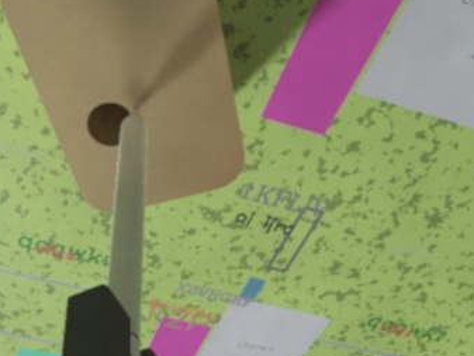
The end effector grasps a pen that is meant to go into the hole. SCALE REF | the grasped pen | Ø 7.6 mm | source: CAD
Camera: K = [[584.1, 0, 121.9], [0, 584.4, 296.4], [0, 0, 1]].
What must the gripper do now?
Tilt the pen's back end 3° nearer to the camera, pivoting on its leading end. Shift the pen 7.3 mm to the left and 5.8 mm further from the camera. Then slide it straight in.
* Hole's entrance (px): [110, 124]
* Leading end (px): [135, 108]
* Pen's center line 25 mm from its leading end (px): [132, 156]
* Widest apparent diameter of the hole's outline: 48 px
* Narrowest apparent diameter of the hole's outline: 43 px
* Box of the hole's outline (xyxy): [86, 102, 134, 146]
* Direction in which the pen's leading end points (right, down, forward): [0.05, -0.73, 0.68]
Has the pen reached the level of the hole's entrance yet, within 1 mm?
Yes
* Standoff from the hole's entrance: 0.2 mm
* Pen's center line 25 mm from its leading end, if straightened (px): [135, 152]
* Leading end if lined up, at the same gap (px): [110, 125]
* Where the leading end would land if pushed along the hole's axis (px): [135, 108]
